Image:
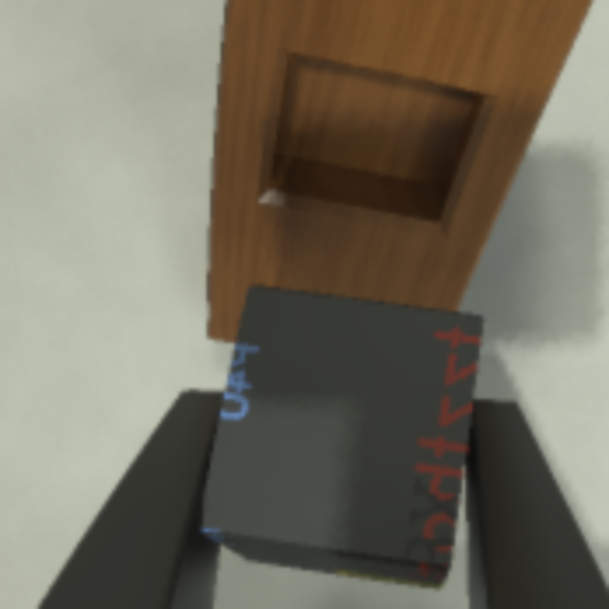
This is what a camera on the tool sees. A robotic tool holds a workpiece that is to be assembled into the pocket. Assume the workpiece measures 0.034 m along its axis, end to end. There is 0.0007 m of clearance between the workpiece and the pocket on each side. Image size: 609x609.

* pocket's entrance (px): [368, 151]
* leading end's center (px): [370, 339]
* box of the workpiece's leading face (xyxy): [254, 284, 479, 384]
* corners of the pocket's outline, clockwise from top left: [286, 60], [485, 101], [438, 230], [267, 196]
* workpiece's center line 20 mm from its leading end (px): [348, 469]
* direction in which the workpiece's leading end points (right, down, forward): [0.12, -0.95, 0.28]
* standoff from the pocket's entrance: 39.8 mm
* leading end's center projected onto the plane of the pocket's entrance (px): [397, 156]
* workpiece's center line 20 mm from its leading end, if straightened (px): [355, 457]
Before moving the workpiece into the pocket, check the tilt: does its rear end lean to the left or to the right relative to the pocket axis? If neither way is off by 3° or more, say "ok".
ok
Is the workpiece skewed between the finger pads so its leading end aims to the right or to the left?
right
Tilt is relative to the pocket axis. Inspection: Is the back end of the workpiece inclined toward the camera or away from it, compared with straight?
The back end is inclined 15° away from the camera.
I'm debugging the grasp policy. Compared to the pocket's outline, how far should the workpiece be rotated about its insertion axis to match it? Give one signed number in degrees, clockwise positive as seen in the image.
10°
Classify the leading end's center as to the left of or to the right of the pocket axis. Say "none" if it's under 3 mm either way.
right
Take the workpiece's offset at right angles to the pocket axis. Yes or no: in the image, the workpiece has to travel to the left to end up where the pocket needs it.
Yes
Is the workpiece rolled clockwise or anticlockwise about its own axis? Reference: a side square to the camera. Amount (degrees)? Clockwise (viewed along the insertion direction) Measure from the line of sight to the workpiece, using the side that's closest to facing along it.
anticlockwise, 6°
